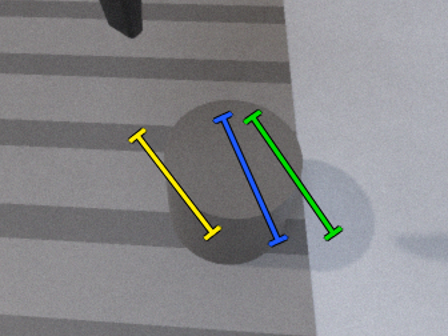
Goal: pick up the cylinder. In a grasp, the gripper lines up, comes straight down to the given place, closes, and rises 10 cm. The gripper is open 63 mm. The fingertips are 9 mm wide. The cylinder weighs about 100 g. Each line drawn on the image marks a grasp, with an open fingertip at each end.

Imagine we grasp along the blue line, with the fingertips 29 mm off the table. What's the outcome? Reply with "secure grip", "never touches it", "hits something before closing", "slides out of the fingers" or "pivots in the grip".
secure grip
